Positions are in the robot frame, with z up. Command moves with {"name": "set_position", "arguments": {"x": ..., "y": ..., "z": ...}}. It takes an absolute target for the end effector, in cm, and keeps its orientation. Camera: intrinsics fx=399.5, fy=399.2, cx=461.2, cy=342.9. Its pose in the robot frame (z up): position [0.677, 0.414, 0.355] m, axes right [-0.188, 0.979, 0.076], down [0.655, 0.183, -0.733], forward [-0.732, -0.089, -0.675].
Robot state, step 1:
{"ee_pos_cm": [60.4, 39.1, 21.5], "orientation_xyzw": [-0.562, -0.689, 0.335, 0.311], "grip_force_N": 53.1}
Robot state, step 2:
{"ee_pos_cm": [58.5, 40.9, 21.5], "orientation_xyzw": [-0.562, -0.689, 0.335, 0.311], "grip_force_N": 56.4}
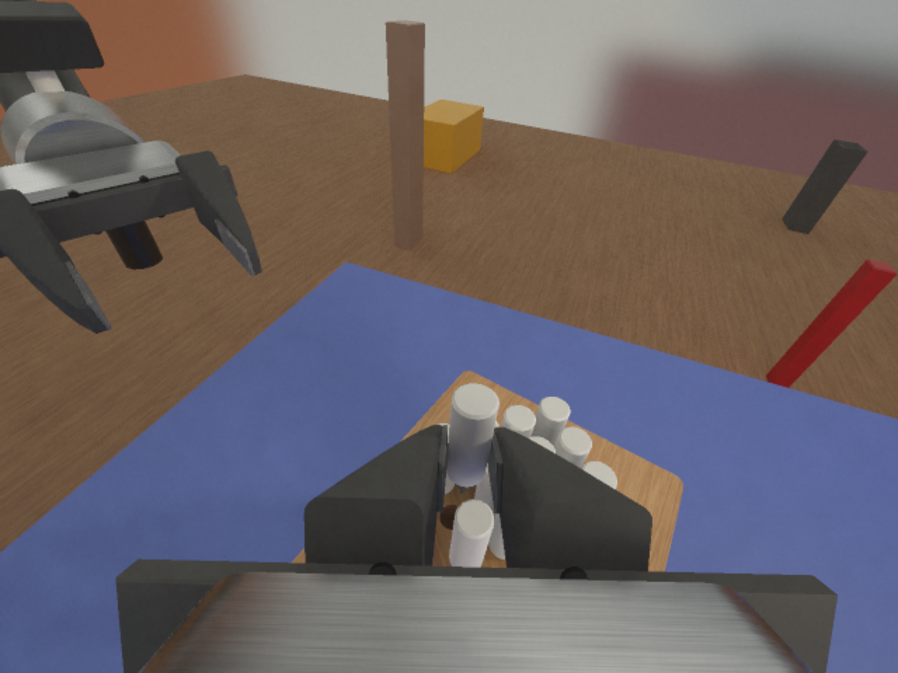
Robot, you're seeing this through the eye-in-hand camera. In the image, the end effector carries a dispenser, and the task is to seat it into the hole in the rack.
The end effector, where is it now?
[58.5, 40.9, 21.5]

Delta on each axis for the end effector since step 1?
[-1.9, 1.8, 0.0]
